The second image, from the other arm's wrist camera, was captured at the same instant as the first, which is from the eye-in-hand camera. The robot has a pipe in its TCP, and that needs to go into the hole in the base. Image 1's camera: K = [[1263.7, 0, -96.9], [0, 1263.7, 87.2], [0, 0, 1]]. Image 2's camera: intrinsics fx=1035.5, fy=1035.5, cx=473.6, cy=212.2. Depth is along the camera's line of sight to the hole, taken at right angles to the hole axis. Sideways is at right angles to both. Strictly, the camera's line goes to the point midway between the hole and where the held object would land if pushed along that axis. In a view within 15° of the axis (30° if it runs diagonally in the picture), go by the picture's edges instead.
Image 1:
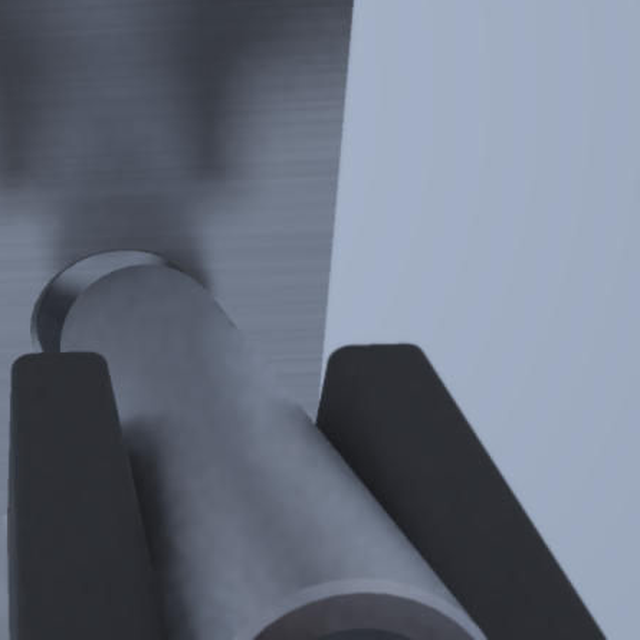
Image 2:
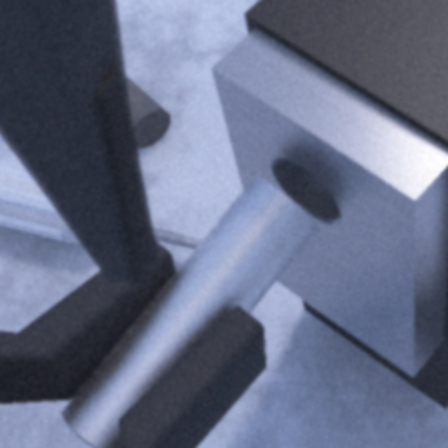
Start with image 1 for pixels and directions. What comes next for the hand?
Swing the pipe's tail end 5° left and 16° away from the camera, pivoting on its tip. Move the pipe 1.7 mm left. Then push it straight in.
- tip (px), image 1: (143, 345)
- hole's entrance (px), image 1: (121, 326)
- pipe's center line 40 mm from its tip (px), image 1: (260, 554)
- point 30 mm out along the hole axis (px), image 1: (175, 552)
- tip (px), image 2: (287, 200)
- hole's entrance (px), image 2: (306, 192)
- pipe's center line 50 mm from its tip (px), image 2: (122, 405)
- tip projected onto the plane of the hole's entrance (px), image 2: (299, 188)
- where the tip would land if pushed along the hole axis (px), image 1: (138, 323)
